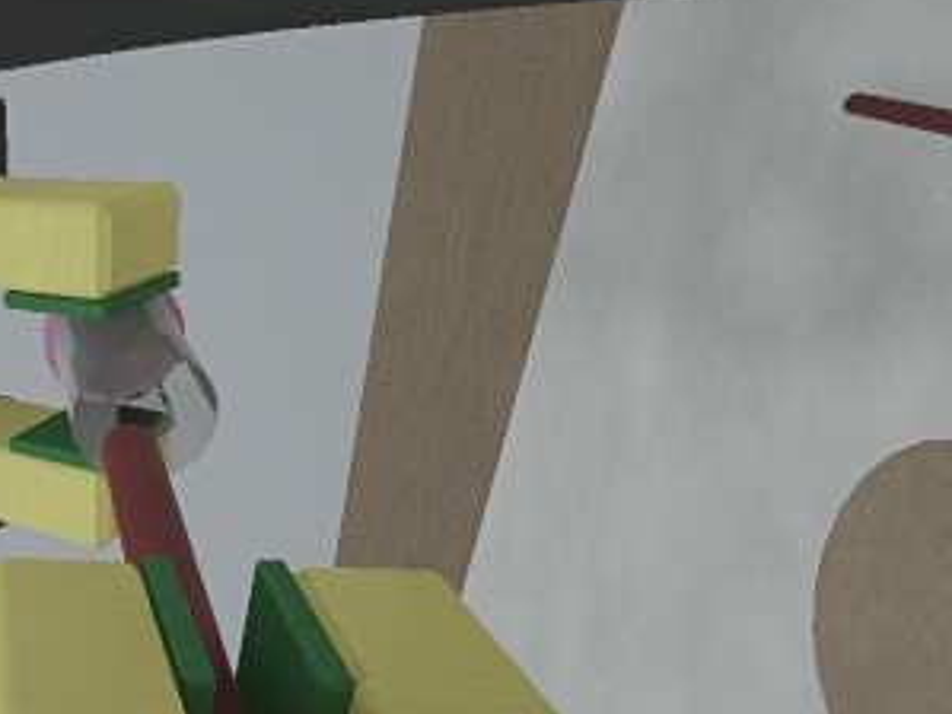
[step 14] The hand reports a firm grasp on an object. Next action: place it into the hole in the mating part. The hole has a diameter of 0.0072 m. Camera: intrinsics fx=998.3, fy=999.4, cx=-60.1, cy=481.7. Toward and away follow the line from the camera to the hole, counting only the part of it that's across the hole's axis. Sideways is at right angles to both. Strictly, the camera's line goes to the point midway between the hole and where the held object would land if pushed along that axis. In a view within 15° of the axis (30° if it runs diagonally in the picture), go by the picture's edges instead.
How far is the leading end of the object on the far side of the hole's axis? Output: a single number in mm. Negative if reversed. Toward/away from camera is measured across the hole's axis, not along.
-1.4
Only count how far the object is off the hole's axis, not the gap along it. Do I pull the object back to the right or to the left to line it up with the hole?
right
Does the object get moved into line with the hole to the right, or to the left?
right
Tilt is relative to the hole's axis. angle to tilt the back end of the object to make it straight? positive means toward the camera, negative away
+3°
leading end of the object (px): [129, 449]
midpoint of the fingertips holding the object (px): [194, 665]
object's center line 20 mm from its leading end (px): [156, 547]
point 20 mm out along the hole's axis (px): [174, 494]
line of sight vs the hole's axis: 26°
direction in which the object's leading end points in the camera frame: [0.03, -0.51, 0.86]
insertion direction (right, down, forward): [0.02, -0.46, 0.89]
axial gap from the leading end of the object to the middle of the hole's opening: 9.4 mm
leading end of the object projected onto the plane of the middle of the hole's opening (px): [118, 416]
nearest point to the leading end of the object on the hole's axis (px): [157, 450]
